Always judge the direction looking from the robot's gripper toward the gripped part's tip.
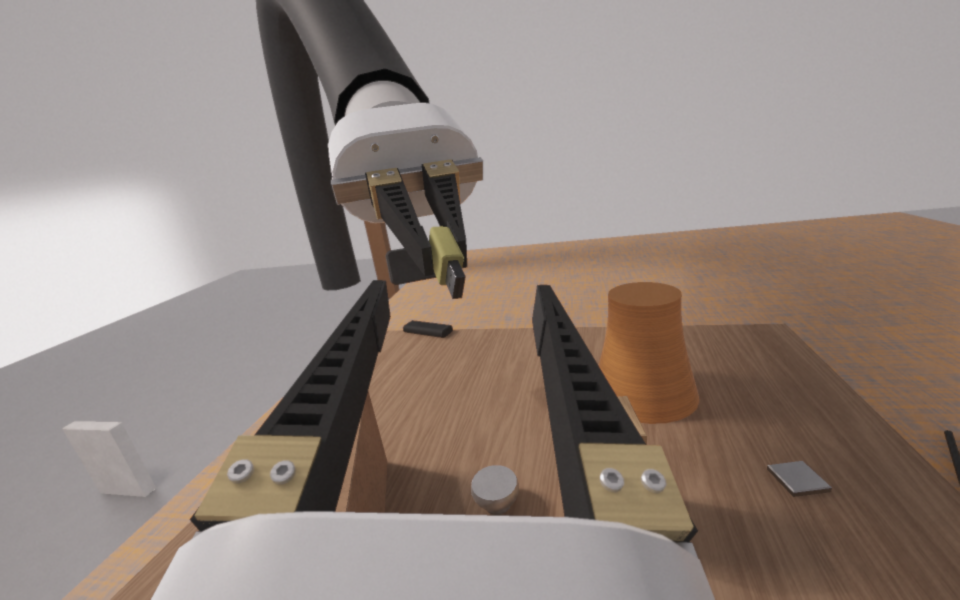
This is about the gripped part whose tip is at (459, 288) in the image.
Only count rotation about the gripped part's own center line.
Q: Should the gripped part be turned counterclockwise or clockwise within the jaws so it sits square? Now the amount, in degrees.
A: 10.0 deg clockwise
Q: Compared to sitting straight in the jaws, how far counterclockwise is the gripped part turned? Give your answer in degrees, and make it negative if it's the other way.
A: 10.0
